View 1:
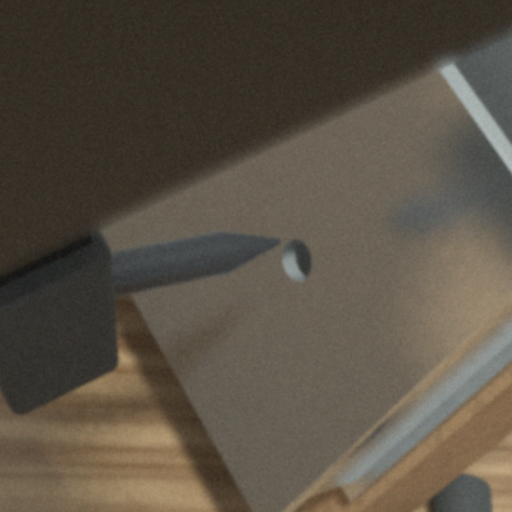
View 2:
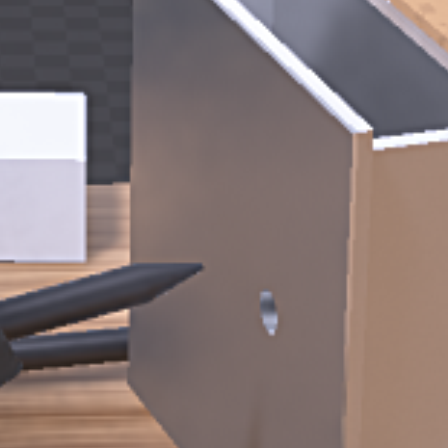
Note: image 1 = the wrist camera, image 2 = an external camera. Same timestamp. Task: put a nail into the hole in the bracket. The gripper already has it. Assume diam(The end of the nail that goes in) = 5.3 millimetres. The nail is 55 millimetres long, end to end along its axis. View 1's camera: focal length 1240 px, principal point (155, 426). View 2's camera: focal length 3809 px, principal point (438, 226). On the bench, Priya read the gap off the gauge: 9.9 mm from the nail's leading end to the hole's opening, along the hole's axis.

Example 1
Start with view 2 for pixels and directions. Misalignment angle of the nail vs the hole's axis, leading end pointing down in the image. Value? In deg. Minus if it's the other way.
-7

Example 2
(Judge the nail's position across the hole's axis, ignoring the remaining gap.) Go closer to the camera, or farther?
Farther.

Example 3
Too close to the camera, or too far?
Too close.

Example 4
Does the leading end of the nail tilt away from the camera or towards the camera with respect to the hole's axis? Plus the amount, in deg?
towards, 10 degrees

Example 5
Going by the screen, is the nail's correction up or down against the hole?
The correction is down on the screen.
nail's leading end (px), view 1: (279, 241)
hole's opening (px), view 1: (296, 260)
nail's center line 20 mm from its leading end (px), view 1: (135, 270)
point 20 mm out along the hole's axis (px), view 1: (181, 283)
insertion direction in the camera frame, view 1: [0.79, -0.22, 0.57]
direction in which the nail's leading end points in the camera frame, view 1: [0.90, -0.23, 0.38]
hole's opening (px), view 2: (268, 311)
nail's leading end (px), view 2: (202, 266)
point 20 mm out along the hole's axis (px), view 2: (121, 333)
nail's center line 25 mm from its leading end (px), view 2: (11, 319)
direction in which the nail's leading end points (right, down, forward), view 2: [0.94, -0.26, 0.22]
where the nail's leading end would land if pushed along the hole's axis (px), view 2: (275, 256)
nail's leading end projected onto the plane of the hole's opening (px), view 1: (335, 230)

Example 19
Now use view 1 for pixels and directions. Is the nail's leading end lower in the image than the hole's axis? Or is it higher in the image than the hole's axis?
higher

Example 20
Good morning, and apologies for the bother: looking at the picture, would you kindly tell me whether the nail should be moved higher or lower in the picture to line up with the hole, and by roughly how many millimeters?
Lower, by 2.9 mm
